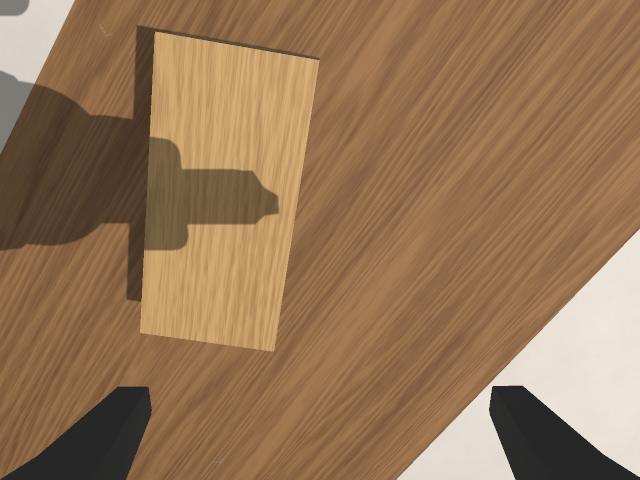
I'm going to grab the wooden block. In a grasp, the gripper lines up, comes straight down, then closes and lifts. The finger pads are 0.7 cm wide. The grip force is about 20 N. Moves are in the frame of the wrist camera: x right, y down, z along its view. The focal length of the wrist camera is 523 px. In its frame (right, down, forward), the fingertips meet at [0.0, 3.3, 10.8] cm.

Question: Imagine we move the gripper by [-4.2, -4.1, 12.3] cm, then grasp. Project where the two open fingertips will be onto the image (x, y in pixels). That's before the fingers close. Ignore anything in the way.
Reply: [144, 220] and [303, 220]

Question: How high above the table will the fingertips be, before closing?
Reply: 1.3 cm

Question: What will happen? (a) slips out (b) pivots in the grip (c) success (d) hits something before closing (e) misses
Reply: c

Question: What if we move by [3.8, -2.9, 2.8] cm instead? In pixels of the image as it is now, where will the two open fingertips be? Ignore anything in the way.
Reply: [332, 255] and [603, 254]

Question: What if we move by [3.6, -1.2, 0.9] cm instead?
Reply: [322, 332] and [635, 331]
